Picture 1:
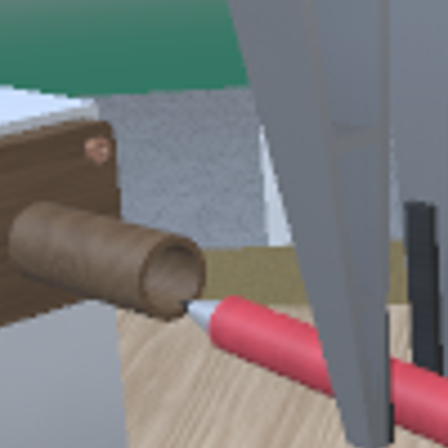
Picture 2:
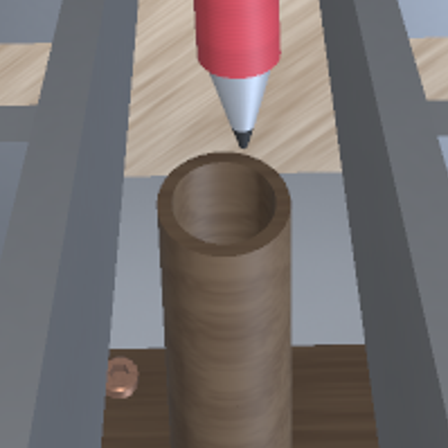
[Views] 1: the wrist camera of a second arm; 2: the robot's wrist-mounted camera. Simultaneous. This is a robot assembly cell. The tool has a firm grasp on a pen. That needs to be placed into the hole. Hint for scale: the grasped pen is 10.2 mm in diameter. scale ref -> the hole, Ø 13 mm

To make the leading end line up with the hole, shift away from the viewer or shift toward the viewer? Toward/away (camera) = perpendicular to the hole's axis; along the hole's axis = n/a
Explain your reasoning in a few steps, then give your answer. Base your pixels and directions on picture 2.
Picture 2: leading end at [243, 146], hole at [223, 201]
Picture 1: leading end at [181, 303], hole at [173, 278]
Let g be the gap along the axis, d the offset away from picture 2's camera, and s the offset to the right in picture 2
s ≈ 2.6 mm
In picture 2 it looks 6.2 mm out along the axis: 0.7 g + 0.71 d - 0.01 s = 6.2
In picture 1 it looks 4.0 mm across the axis (down is positive): 0.9 d + 0.43 s = 4.0
Solving: g = 5.6 mm, d = 3.2 mm
=> Toward
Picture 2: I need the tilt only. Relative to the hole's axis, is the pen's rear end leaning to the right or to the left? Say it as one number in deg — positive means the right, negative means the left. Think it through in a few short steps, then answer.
Leading end at [243, 146]
10 mm back along its center line: [240, 77]
If it were straight, that would be at [242, 82]
The difference has a component of 2.1 px to the left
At about 8.17 px/mm, that's 2.1 / 8.17 = 0.3 mm
Its rear end leans asin(0.3 / 10) = 2° that way, so its leading end points to the right
=> -2
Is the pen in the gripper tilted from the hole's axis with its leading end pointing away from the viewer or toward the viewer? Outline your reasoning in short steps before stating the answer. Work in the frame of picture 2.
If it were straight, the pen would be seen about 47° from end-on
It's seen about 52° from end-on
Its rear end leans 52 - 47 = 5° away from the viewer, so its leading end points toward the viewer
=> Toward
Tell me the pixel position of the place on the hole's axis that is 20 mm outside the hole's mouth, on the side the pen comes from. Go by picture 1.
[241, 297]
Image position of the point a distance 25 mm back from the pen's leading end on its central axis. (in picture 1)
[273, 341]
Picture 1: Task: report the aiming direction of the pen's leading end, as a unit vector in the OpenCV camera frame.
[-0.67, -0.16, 0.72]
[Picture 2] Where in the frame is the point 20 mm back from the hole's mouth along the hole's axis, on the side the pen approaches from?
[220, 71]
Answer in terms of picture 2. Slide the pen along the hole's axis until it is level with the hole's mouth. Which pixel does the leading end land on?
[244, 181]
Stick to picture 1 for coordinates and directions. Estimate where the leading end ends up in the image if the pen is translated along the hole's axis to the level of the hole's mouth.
[163, 297]
